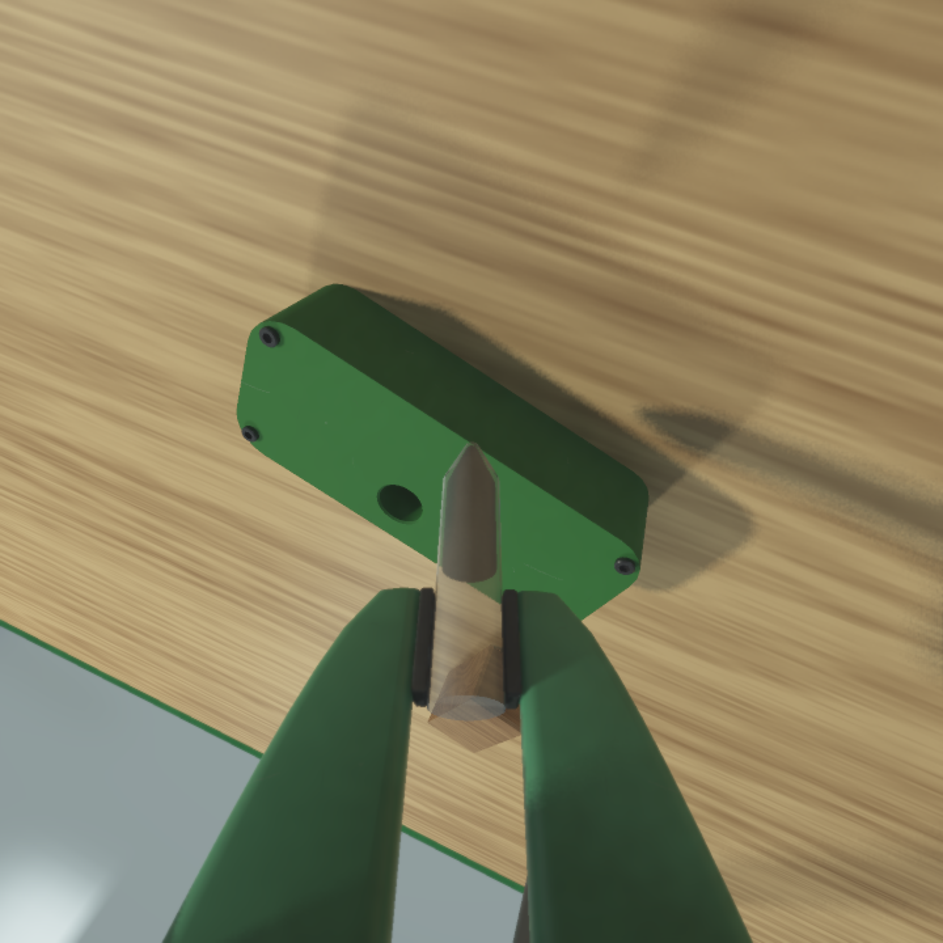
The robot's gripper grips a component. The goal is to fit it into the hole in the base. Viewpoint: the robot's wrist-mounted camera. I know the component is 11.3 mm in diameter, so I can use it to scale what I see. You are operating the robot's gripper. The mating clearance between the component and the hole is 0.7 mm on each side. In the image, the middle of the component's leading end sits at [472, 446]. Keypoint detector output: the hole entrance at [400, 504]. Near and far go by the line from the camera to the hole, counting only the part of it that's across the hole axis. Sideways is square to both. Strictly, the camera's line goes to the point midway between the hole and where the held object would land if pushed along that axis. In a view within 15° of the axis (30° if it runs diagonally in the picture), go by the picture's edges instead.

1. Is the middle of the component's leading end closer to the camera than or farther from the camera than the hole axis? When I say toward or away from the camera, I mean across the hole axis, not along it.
closer

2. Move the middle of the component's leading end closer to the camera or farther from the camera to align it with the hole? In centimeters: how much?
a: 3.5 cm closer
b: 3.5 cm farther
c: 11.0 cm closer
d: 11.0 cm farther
b

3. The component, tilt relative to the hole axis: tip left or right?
left

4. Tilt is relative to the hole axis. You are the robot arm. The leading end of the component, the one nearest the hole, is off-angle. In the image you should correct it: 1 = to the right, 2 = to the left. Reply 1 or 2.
1

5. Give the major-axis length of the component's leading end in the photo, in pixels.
13 px

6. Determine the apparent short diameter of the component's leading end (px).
9 px

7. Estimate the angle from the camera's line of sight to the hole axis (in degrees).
50 degrees

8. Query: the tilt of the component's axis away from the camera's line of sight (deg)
45 degrees

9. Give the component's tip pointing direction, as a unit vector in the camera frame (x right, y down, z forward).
[0.02, -0.74, 0.67]

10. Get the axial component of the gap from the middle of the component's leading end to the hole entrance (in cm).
0.5 cm

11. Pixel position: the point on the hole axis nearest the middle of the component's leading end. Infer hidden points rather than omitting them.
[390, 518]

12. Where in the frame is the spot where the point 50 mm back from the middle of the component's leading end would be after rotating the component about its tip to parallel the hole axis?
[351, 642]

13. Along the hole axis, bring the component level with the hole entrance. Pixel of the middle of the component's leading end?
[480, 433]
